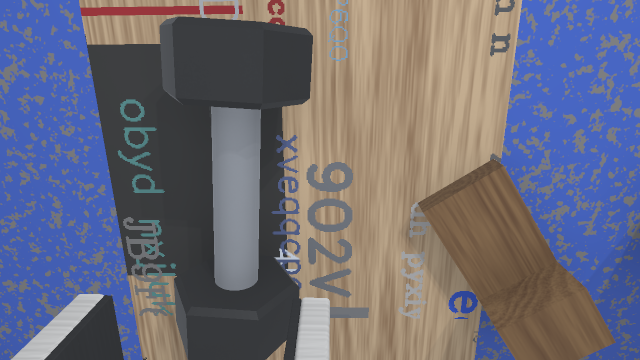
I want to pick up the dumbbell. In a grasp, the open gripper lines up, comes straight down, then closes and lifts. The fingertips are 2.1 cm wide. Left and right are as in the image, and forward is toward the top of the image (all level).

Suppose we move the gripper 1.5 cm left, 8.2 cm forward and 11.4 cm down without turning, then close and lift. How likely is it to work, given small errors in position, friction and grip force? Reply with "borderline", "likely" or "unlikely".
unlikely

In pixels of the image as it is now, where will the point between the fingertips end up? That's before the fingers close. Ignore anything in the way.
[232, 27]

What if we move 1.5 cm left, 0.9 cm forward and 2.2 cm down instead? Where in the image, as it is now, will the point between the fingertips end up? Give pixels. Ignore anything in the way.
[177, 259]

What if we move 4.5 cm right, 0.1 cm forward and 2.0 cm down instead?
[367, 287]
